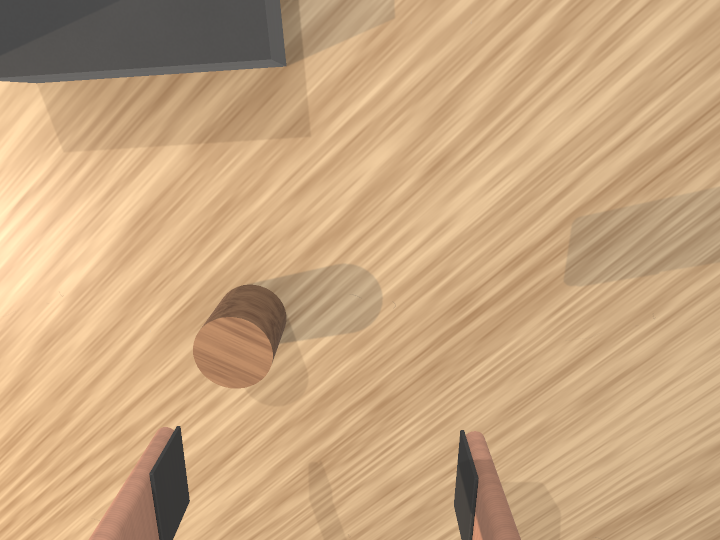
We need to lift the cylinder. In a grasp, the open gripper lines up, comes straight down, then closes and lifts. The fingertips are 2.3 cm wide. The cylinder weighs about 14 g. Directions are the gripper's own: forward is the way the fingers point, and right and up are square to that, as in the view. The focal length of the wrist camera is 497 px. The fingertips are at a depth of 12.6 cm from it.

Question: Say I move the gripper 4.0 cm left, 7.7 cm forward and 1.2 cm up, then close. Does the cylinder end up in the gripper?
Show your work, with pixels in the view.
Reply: Open fingertips: (147, 302) and (321, 304)
Their height above the table: 1.8 cm
Way in: clear.
The fingers overlap it by 1.6 cm from their tips.
Width at the pads: 2.9 cm
Once gripped, the pads press on it about 10° from head-on.
Weight: about 14 g
Center of mass: (243, 333), 0.9 cm horizontally from the middle of where it's gripped
The pads can hold that.
Answer: Yes.

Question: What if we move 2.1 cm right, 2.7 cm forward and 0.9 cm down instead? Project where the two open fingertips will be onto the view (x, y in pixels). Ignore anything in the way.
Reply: (286, 429) and (506, 432)

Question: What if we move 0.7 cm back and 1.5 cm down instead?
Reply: (182, 531) and (457, 535)

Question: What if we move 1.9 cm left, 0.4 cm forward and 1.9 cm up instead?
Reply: (109, 390) and (385, 394)

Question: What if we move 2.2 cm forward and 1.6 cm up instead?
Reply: (206, 366) and (447, 369)

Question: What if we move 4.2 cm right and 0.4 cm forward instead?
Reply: (351, 455) and (615, 459)

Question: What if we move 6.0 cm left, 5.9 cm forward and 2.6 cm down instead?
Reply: (89, 412) and (269, 414)
